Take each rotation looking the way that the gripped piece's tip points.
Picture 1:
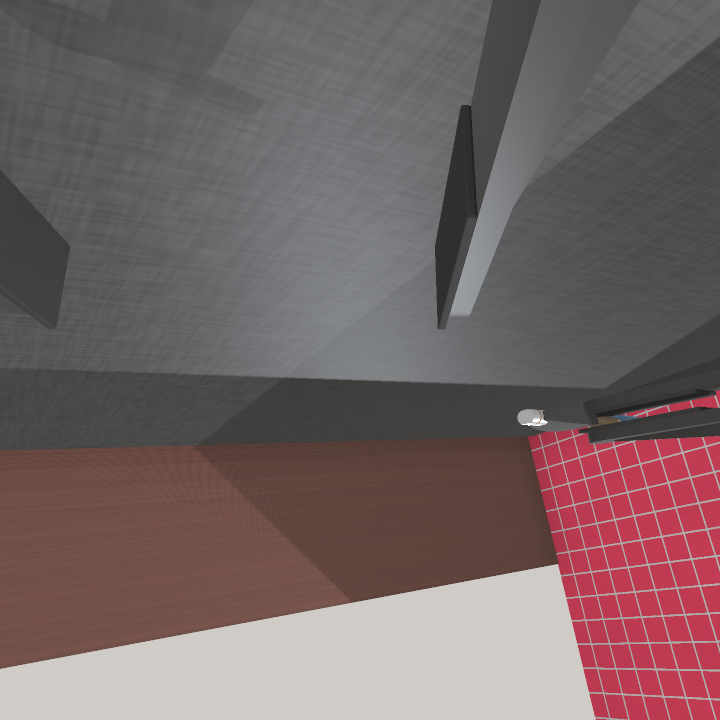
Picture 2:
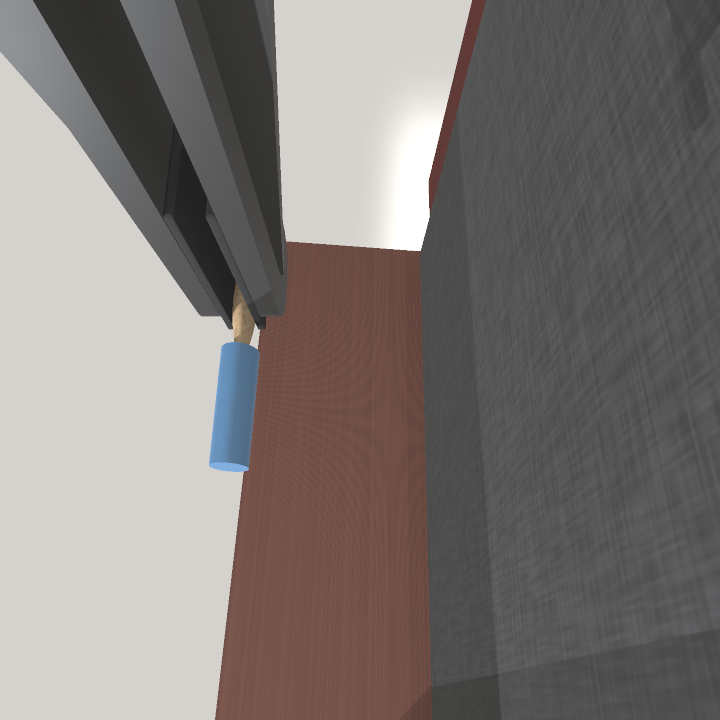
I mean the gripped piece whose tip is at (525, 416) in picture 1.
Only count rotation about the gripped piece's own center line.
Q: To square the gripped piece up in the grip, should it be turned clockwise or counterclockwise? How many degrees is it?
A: Counterclockwise, 1 degree
